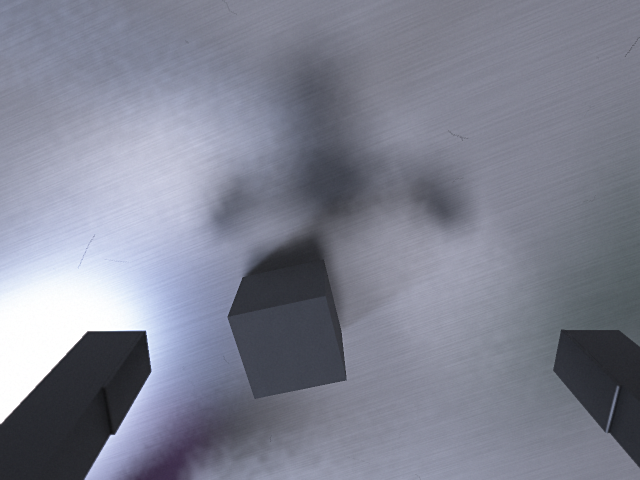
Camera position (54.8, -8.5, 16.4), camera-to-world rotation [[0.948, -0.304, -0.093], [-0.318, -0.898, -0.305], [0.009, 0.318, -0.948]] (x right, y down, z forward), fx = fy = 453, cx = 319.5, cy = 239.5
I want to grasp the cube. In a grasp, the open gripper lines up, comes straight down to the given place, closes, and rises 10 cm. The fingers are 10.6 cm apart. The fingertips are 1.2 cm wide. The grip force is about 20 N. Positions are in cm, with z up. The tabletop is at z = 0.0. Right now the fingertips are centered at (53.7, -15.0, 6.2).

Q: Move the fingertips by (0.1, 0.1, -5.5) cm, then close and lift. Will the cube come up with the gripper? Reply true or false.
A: false

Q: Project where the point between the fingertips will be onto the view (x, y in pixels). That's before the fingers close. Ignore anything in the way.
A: (343, 265)

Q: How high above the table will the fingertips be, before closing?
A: 0.7 cm
